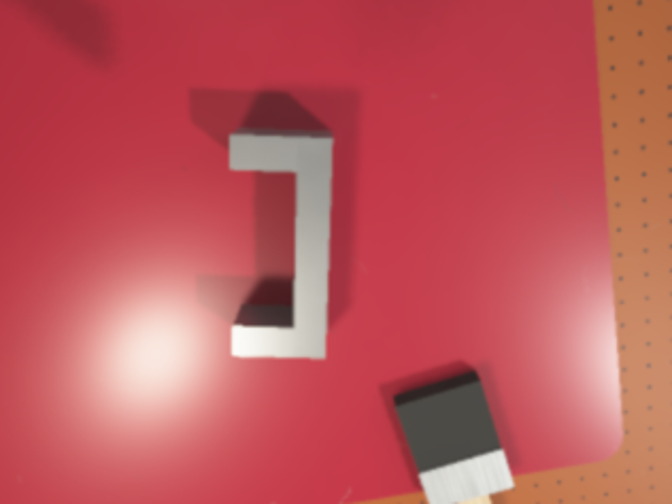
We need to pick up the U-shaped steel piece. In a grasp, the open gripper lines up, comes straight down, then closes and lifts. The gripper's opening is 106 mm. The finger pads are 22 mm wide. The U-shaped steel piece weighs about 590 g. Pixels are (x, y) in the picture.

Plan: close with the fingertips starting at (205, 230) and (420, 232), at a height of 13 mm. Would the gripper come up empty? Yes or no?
No
